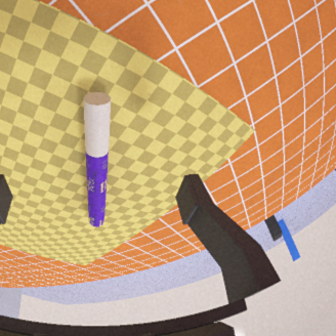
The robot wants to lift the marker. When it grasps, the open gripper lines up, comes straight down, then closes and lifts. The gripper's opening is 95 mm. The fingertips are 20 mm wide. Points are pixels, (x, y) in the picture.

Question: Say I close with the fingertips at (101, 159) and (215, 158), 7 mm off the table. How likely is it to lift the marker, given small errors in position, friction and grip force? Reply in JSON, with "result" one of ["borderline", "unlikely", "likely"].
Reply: {"result": "unlikely"}
